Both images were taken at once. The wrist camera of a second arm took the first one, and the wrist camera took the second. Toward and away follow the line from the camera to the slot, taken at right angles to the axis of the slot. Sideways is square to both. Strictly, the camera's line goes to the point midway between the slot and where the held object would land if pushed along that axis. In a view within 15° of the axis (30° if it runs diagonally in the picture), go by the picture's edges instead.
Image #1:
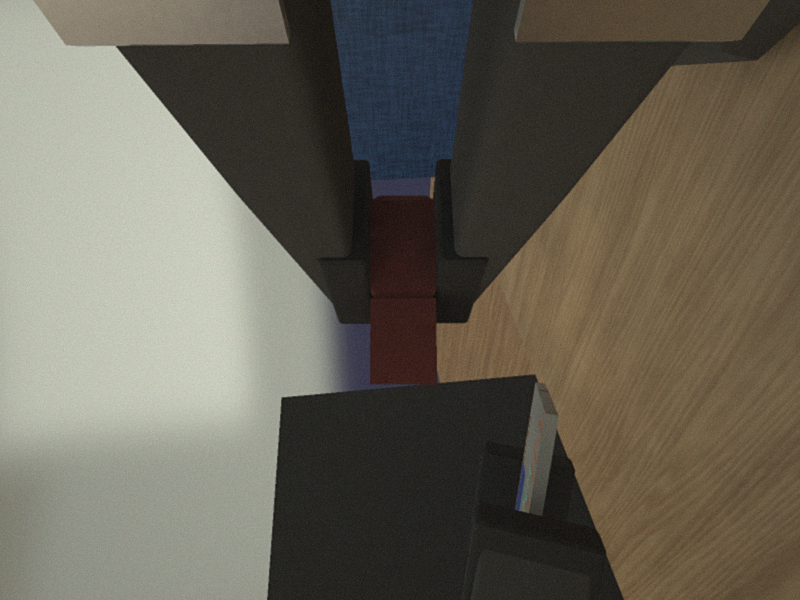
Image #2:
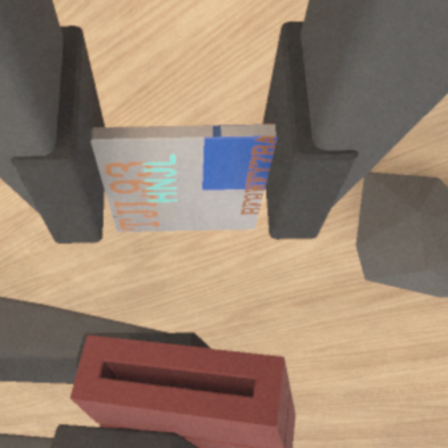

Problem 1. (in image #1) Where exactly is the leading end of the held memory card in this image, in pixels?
(545, 396)
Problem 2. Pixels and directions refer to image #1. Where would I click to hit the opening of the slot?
(403, 382)
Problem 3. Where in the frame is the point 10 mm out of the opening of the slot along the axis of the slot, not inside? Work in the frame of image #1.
(403, 436)
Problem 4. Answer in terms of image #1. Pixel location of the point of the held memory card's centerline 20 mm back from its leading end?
(528, 499)
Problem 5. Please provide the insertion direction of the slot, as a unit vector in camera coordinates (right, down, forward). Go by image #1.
[0.00, -0.99, 0.15]
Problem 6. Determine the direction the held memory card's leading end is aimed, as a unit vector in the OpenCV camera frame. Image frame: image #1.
[0.14, -0.99, -0.07]
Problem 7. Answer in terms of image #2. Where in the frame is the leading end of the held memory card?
(185, 225)
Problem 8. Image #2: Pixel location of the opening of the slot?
(175, 377)
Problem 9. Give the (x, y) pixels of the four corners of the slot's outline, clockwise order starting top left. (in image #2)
(103, 360), (255, 378), (253, 396), (99, 377)
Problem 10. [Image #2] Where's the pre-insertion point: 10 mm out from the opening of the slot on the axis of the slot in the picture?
(160, 353)
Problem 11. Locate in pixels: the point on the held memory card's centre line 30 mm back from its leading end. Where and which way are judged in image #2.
(184, 139)
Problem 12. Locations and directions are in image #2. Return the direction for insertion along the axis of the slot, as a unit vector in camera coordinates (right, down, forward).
[0.20, 0.56, 0.81]
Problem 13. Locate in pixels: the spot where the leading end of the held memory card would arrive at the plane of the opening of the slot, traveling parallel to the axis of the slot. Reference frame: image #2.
(188, 232)
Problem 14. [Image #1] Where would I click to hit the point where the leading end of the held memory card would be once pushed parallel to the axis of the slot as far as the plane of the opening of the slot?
(545, 382)
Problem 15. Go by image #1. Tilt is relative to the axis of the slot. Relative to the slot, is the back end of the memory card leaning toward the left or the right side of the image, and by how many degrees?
Toward the left side, 10 degrees
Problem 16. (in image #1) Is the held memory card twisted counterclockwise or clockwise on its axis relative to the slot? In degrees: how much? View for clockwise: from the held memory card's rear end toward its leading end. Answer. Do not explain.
Counterclockwise, 11 degrees
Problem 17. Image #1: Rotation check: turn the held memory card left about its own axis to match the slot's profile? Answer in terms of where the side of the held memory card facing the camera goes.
No
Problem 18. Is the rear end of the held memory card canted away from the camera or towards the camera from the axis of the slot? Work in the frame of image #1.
Away
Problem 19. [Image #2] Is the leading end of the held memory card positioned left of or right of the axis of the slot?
Right
